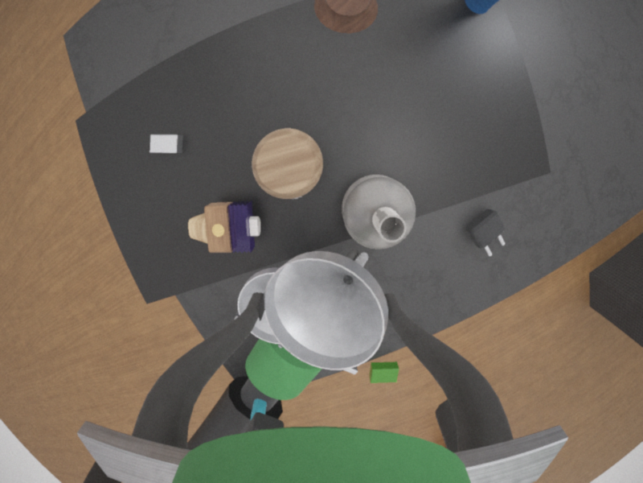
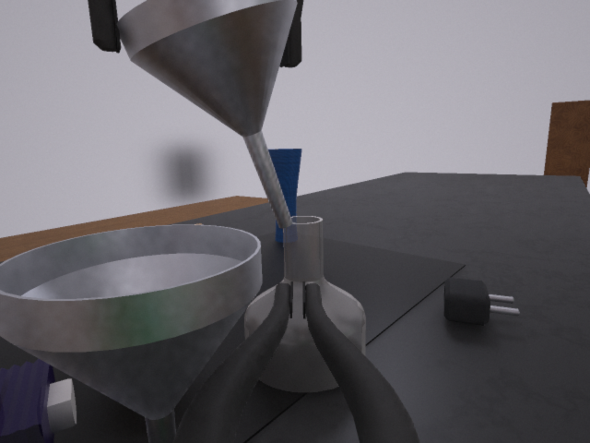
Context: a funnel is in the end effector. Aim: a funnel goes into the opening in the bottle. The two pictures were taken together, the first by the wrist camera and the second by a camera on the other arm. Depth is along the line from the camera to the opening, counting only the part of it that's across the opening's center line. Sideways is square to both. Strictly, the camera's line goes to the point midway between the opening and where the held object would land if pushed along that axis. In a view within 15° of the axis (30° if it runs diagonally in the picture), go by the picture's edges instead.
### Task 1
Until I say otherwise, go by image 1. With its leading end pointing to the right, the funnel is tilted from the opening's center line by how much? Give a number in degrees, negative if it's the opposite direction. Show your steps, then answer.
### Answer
Leading end at x=364, y=256
50 mm back along its center line: x=344, y=285
If it were straight, that would be at x=374, y=285
The difference has a component of 26.4 px to the left
At about 1.72 px/mm, that's 26.4 / 1.72 = 15.3 mm
Its rear end leans asin(15.3 / 50) = 18° that way, so its leading end points to the right
Answer: 18

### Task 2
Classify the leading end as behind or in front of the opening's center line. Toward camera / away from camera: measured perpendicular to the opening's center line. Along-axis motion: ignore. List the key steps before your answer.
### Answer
Image 1: leading end at x=364, y=256, opening at x=392, y=228
Image 2: leading end at x=285, y=224, opening at x=302, y=219
Let g be the gap along the axis, d the offset away from image 1's camera, and s the offset to the right in image 1
s ≈ -27.9 mm
In image 1 it looks 2.4 mm out along the axis: 0.32 g + 0.93 d + 0.18 s = 2.4
In image 2 it looks -2.1 mm out along the axis: 0.98 g - 0.1 d + 0.18 s = -2.1
Solving: g = 3.7 mm, d = 6.7 mm
Answer: Behind

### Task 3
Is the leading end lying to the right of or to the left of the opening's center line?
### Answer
Left

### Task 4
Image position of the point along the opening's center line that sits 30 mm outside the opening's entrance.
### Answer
x=402, y=240

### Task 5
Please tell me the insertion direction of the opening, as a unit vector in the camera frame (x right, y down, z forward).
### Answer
[0.01, -0.29, 0.96]

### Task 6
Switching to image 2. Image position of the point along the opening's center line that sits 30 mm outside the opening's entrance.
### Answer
x=301, y=160

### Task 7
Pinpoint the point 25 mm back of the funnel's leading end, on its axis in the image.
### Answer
x=266, y=172

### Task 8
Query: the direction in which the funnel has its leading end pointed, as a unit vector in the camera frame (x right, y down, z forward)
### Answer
[0.31, 0.87, 0.38]

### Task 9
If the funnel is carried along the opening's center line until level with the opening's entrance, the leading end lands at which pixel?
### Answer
x=286, y=232

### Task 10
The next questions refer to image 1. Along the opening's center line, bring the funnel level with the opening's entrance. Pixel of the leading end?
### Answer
x=363, y=254

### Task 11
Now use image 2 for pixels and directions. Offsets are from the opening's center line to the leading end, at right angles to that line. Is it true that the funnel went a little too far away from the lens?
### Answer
No

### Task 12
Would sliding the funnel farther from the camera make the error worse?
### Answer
No
